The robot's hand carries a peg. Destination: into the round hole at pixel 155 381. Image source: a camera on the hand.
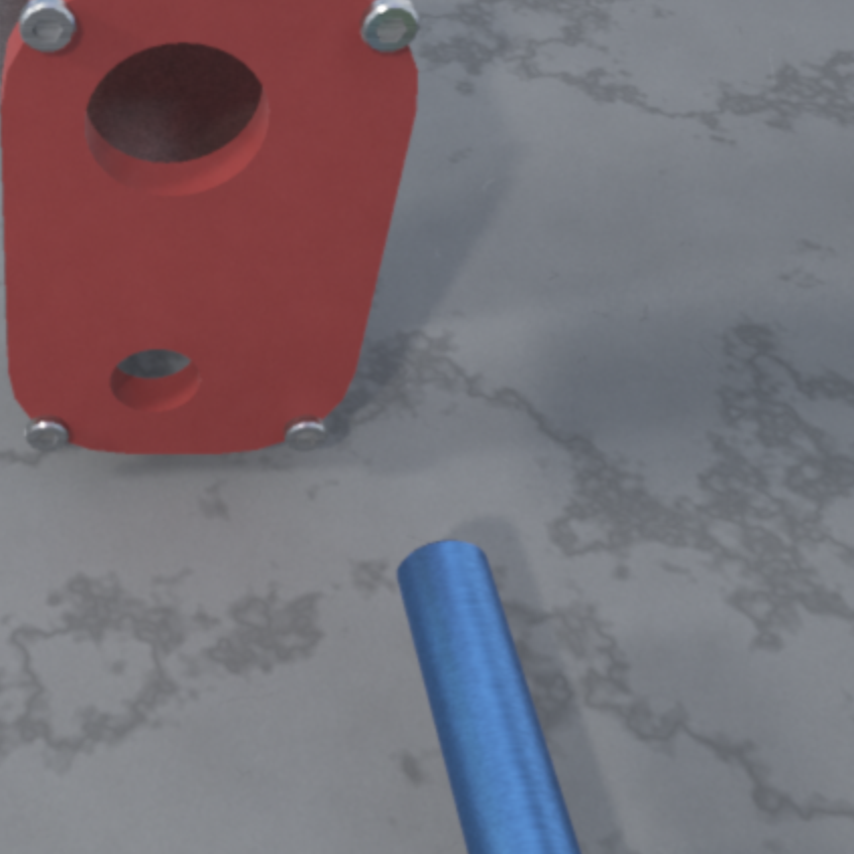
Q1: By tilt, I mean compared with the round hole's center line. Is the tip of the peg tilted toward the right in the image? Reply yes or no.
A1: no

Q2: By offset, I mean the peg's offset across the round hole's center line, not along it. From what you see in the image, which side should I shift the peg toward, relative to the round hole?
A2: The left

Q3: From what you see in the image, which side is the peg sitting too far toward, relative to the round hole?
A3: The right

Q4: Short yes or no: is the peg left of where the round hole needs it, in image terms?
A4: No
